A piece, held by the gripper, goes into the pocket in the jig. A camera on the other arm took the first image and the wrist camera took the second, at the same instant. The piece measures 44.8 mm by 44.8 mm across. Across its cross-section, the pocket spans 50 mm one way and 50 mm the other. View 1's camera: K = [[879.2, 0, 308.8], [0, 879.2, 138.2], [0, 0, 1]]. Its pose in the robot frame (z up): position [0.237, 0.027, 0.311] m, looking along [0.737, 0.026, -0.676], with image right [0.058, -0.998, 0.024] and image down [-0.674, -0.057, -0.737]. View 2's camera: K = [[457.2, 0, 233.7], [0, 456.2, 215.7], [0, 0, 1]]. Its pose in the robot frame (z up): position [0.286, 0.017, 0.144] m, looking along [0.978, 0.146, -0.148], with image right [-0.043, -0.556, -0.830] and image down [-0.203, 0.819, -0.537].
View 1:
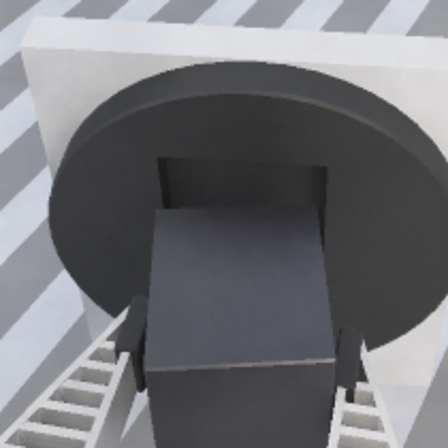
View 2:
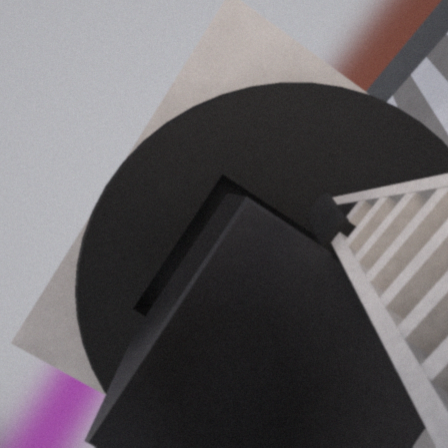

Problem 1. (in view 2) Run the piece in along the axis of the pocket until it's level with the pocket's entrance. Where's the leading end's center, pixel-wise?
[246, 286]

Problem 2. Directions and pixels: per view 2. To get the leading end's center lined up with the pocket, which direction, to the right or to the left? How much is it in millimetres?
Left, 0.2 mm

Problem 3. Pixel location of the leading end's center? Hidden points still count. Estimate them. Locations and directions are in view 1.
[238, 259]

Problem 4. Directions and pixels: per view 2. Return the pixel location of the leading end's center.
[250, 306]

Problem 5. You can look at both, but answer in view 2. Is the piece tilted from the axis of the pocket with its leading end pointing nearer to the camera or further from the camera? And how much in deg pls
Further, 8°

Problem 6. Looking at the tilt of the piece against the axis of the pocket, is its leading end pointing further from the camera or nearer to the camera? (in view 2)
Further

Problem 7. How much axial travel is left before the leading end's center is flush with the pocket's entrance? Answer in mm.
16.1 mm

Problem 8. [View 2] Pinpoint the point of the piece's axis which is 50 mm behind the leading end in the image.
[282, 385]

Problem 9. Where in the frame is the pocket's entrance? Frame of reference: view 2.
[245, 286]

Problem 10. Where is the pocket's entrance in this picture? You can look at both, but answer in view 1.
[244, 219]

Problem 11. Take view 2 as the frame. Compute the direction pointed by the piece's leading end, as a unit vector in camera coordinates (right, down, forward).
[-0.07, -0.06, 1.00]

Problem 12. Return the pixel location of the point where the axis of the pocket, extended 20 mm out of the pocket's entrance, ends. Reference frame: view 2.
[250, 312]

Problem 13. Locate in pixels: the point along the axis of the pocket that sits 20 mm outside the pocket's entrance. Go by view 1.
[236, 270]

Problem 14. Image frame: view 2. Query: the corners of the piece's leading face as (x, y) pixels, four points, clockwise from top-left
[227, 196], [358, 283], [271, 413], [138, 331]

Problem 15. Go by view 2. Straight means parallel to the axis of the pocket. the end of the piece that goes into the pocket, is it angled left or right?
left

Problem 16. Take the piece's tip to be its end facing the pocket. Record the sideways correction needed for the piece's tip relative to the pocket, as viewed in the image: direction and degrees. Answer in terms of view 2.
Right, 3°

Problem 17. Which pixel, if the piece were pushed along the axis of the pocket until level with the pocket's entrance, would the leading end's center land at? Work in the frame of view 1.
[244, 219]

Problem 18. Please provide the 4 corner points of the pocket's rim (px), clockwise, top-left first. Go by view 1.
[156, 156], [328, 166], [322, 275], [170, 266]

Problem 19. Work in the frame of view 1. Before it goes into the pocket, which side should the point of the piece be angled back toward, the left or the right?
It should be angled back toward the right.

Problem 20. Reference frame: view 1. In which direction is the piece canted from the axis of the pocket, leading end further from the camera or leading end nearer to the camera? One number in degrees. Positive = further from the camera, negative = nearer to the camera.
4
